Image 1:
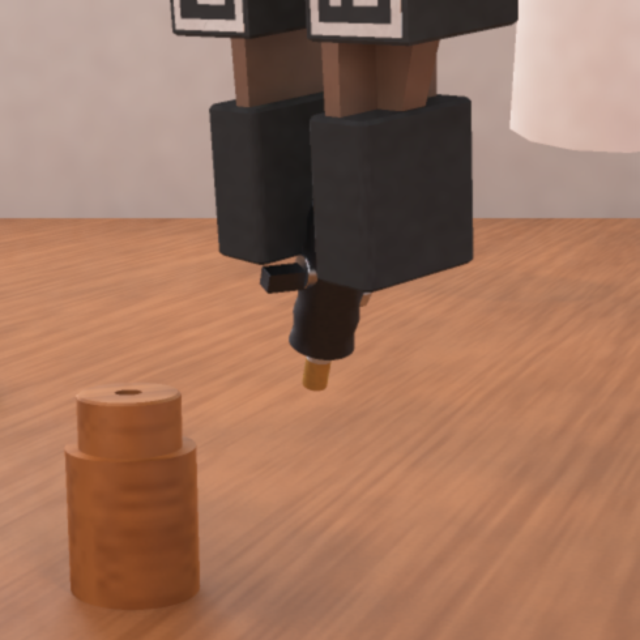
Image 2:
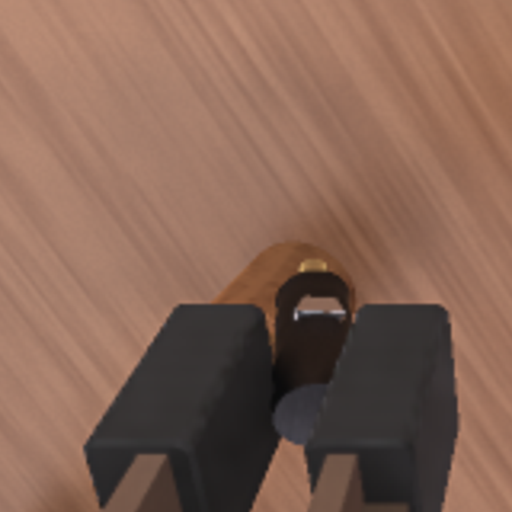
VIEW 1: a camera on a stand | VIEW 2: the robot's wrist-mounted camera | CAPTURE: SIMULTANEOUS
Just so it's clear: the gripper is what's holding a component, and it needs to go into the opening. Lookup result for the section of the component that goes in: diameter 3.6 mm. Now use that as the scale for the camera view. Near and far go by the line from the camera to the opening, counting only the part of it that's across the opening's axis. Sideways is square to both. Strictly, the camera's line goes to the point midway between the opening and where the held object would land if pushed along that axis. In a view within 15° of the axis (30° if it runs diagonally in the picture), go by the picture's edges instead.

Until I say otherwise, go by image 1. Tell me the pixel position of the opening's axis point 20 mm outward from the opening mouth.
(123, 257)
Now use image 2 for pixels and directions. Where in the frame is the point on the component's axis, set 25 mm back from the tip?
(314, 393)
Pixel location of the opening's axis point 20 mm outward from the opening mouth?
(138, 491)
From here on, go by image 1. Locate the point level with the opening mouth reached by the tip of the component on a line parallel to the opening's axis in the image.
(314, 389)
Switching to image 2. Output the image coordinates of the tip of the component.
(313, 269)
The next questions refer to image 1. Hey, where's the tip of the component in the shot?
(314, 384)
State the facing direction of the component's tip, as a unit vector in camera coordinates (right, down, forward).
[-0.02, 0.86, 0.52]
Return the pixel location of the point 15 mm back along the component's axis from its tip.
(329, 294)
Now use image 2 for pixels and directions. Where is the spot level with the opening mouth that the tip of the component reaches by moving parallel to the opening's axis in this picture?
(315, 266)
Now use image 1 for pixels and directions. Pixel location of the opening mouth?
(128, 392)
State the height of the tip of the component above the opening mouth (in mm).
0.8 mm
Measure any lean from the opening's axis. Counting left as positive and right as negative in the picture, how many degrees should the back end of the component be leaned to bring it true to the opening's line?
7.0°
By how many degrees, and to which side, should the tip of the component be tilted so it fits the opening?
7.0° to the right
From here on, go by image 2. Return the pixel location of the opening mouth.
(216, 396)
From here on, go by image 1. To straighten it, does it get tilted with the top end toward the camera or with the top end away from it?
Top away
